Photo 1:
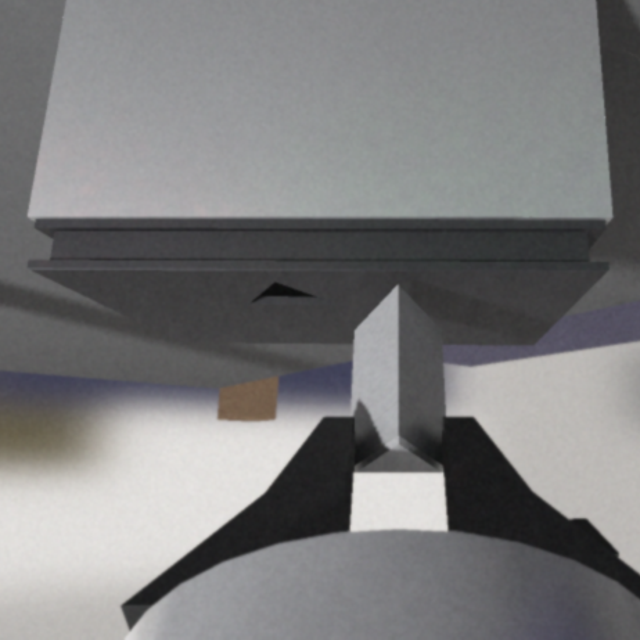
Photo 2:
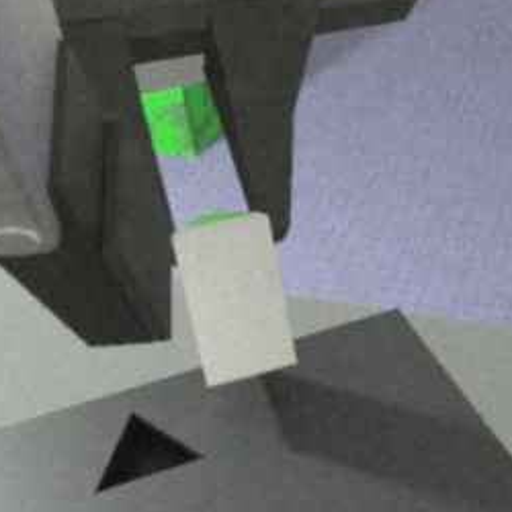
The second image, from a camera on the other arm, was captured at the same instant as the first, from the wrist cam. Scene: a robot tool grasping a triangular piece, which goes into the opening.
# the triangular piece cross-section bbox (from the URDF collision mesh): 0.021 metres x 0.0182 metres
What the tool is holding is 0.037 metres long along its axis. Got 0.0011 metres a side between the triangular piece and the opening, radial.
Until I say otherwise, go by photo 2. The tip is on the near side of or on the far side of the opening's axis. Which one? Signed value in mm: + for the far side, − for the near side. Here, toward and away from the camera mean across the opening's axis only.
+11.7
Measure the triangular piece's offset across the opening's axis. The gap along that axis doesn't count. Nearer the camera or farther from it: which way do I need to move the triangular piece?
Nearer the camera.
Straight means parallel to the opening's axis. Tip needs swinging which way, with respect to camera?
Away from the camera.
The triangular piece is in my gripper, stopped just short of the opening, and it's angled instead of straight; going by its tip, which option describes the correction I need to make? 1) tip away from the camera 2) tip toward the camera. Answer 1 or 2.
1
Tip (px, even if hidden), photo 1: [398, 312]
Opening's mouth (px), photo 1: [288, 297]
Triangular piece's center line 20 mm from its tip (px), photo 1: [398, 389]
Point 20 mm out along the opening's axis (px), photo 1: [283, 376]
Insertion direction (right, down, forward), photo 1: [0.02, -0.97, 0.24]
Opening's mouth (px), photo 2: [143, 452]
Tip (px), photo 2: [248, 369]
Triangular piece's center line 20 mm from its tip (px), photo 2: [230, 289]
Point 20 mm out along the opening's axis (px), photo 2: [121, 389]
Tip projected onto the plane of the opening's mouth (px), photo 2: [251, 388]
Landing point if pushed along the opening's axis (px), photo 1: [398, 288]
